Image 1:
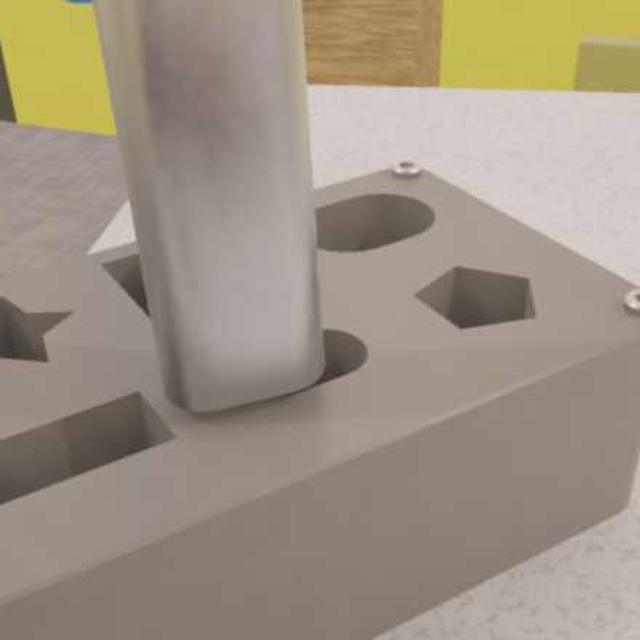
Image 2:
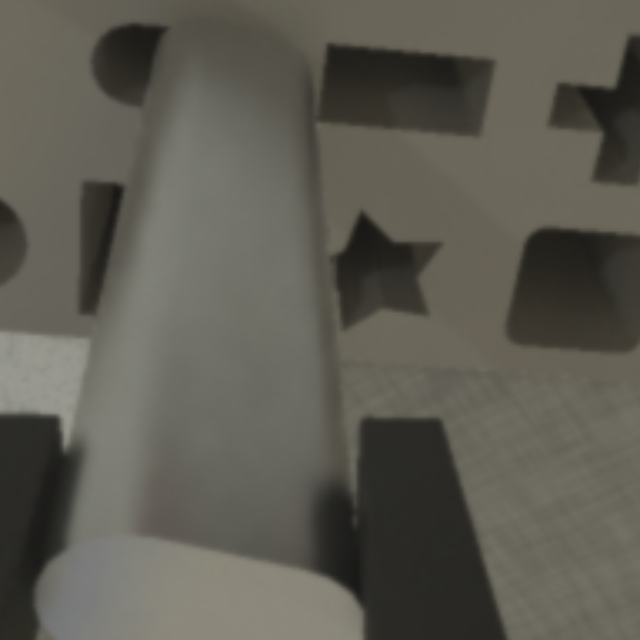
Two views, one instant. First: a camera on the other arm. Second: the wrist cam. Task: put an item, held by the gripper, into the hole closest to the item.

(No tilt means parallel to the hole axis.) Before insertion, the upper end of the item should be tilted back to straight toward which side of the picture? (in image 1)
Right
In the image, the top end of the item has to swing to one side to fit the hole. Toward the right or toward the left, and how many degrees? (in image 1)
Toward the right, 2°
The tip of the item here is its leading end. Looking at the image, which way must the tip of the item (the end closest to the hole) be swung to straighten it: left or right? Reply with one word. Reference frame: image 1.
left
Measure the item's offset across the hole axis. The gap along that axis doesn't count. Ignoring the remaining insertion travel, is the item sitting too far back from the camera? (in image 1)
No.
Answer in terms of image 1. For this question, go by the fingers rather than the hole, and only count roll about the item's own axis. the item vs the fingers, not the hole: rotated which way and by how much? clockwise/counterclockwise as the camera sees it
clockwise, 19°
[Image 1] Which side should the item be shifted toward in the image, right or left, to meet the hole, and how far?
Right, 7.9 mm
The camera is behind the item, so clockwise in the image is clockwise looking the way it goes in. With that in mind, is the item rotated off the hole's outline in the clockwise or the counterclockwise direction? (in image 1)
It's rotated off in the clockwise direction.
